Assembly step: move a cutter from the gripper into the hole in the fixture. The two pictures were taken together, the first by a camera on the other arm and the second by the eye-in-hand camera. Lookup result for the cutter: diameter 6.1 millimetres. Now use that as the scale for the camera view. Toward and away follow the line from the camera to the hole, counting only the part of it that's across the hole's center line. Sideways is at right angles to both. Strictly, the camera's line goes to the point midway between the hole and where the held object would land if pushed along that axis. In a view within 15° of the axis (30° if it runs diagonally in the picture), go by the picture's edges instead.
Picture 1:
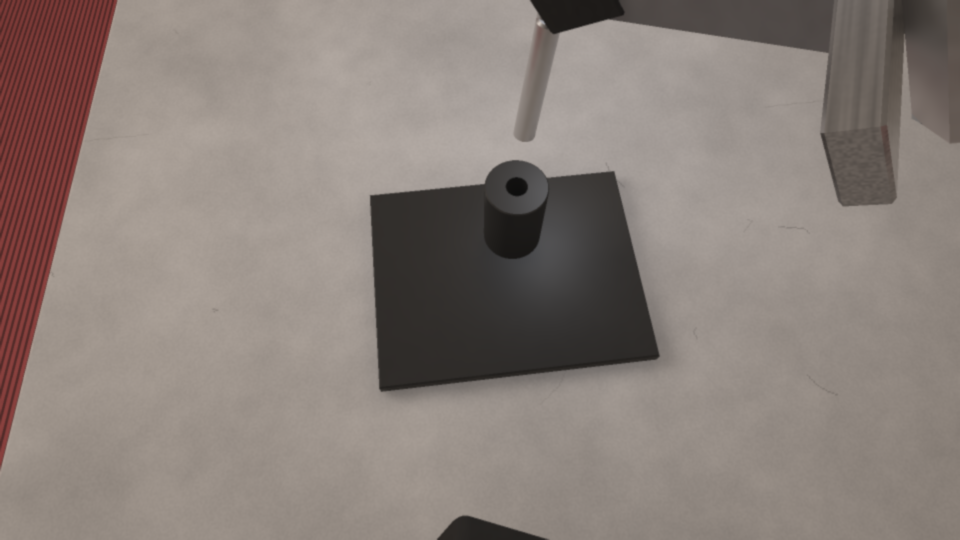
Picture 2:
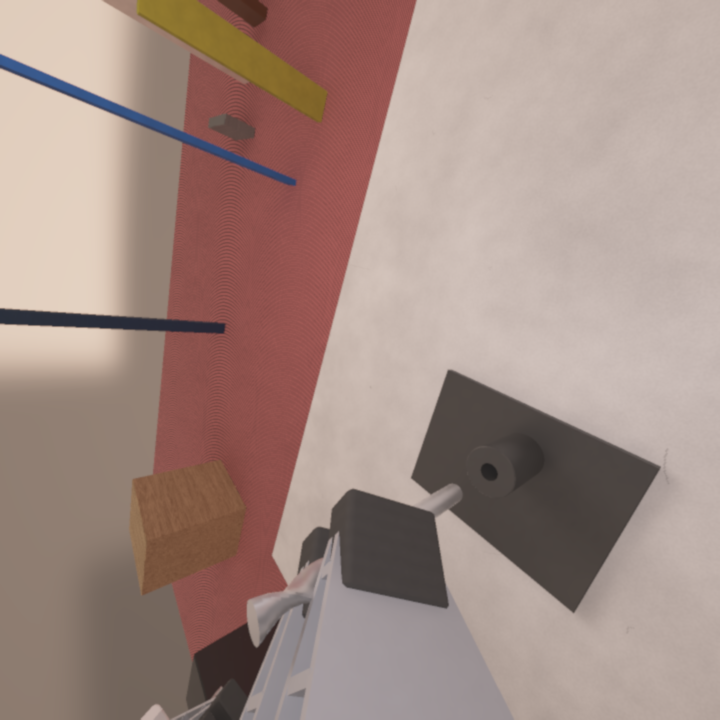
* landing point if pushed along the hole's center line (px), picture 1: [518, 187]
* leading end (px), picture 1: [523, 135]
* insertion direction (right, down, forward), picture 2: [0.73, -0.01, 0.68]
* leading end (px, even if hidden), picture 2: [454, 492]
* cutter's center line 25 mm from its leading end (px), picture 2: [421, 513]
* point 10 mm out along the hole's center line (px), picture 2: [477, 478]
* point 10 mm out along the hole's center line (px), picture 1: [518, 169]
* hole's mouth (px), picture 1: [516, 186]
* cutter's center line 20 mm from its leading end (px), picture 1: [536, 77]
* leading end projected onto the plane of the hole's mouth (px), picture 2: [489, 473]
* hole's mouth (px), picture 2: [489, 472]
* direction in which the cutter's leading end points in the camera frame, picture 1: [-0.11, 0.55, 0.83]
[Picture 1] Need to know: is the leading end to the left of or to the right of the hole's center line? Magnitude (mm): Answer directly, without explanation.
right, 0.4 mm
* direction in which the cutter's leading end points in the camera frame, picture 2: [0.61, 0.09, 0.79]
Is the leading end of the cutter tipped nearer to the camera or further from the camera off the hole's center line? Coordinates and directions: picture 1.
nearer
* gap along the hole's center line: 26.9 mm
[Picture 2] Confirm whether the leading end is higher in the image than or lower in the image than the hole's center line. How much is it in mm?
lower, 0.4 mm
